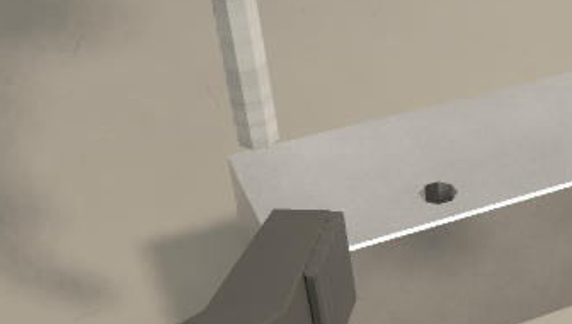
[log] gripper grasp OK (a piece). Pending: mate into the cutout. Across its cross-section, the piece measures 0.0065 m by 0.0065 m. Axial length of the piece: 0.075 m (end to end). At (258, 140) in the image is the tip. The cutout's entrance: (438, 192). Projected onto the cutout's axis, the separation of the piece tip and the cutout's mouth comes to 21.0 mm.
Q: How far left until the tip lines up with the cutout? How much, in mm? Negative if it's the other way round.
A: -30.6
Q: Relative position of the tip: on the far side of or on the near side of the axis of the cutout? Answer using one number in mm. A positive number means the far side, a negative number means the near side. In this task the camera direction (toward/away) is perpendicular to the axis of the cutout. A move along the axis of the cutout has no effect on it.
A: -7.9
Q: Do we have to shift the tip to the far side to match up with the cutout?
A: yes
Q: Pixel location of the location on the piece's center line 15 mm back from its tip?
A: (244, 61)
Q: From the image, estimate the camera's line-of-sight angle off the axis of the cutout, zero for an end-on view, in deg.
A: 53.4°
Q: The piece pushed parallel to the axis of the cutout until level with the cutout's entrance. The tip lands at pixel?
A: (274, 236)
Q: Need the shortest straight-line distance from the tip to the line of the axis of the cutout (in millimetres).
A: 31.6 mm
